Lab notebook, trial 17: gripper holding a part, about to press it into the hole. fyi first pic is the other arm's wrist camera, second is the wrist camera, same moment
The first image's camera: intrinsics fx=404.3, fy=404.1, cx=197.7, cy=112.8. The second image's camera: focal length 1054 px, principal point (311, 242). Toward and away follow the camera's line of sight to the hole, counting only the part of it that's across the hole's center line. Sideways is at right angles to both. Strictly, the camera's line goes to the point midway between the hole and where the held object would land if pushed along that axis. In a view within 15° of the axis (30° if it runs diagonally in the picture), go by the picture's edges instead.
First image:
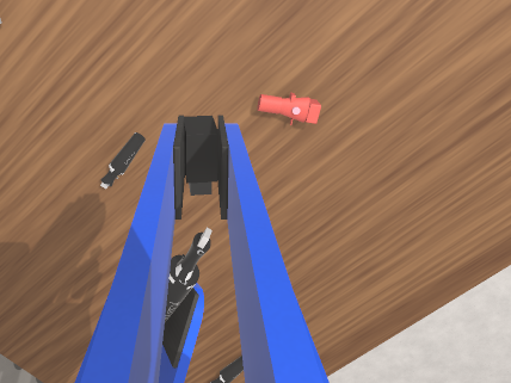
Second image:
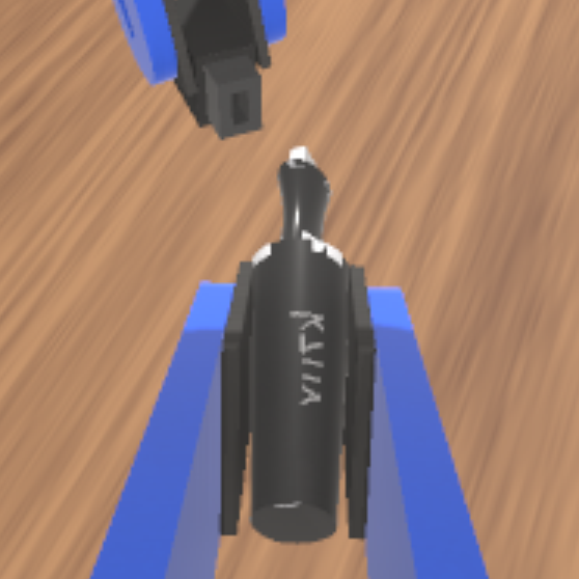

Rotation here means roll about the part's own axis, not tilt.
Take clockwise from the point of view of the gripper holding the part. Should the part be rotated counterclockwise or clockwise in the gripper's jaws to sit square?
clockwise
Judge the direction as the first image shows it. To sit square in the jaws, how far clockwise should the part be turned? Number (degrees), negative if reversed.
-22
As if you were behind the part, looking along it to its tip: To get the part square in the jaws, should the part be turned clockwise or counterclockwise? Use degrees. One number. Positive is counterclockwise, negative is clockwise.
-22
